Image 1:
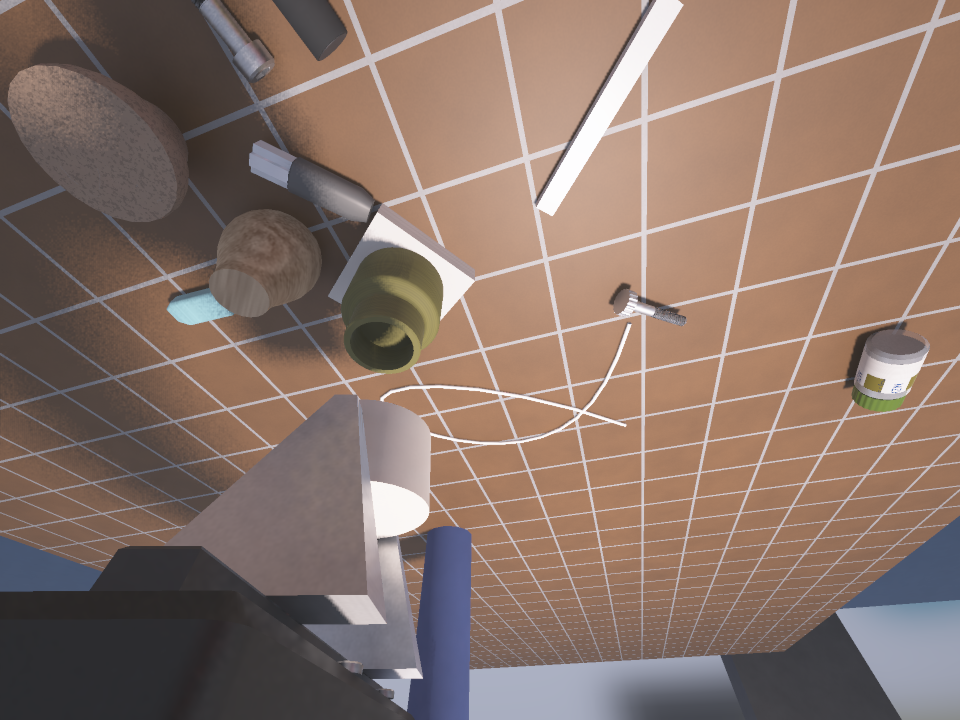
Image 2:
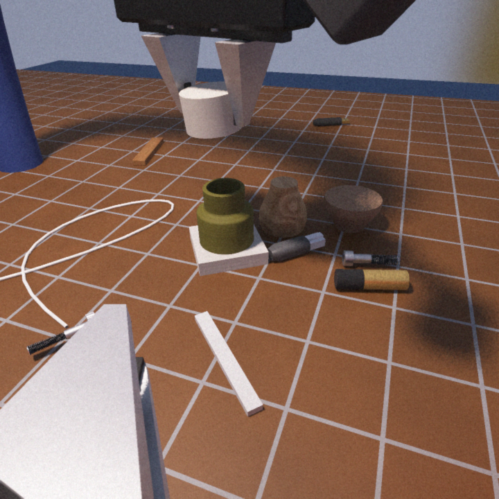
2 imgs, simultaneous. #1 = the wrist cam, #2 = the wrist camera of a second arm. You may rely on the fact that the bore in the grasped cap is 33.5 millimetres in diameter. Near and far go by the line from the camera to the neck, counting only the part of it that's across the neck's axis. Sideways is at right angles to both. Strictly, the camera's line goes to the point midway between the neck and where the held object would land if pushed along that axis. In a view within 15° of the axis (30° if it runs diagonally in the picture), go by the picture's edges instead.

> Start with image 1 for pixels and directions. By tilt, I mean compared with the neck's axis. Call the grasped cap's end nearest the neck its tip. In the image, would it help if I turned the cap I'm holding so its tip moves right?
Yes
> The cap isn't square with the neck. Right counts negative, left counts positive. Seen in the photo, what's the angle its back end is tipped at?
-5°
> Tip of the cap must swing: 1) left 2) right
2
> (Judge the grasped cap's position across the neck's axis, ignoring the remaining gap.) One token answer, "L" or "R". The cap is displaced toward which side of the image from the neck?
R
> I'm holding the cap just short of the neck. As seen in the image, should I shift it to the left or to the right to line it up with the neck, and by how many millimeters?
To the left, 4.9 mm
